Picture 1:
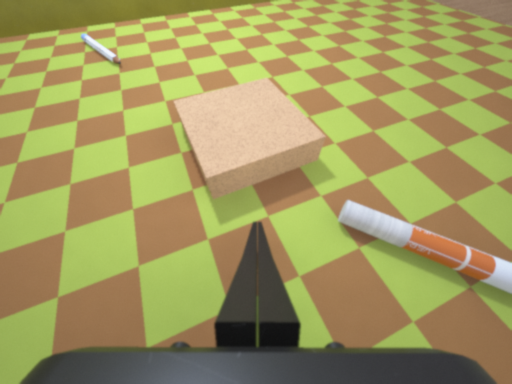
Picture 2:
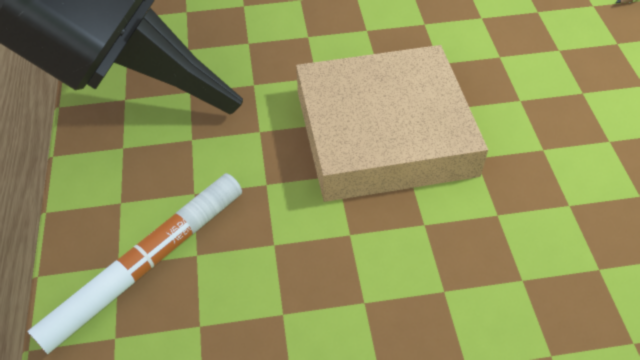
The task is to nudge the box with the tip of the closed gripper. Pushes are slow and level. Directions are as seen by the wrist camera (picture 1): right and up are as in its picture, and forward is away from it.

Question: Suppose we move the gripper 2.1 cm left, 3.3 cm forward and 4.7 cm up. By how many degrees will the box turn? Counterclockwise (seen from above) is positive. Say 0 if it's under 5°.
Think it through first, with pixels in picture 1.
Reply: The push goes from (257, 231) to (230, 164).
In picture 1, it goes mostly up.
The center of mass is at (244, 129).
The push's line passes left of the center of mass.
Pushing up, left of the center of mass, turns it clockwise.
Answer: -8
